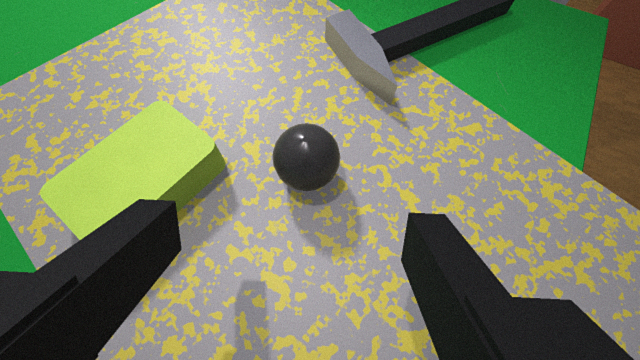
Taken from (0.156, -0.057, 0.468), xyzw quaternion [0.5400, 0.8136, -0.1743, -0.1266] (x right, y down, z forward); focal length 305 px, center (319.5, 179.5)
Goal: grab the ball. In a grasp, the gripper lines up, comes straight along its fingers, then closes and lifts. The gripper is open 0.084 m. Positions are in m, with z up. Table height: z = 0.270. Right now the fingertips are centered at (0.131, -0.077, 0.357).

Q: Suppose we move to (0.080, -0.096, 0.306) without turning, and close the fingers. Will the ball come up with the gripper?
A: No

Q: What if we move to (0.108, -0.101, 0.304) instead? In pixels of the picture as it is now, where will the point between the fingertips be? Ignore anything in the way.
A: (275, 202)

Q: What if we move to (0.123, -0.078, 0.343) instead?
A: (297, 220)

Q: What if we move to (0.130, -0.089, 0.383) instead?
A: (249, 188)

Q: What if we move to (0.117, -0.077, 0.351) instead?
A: (306, 203)
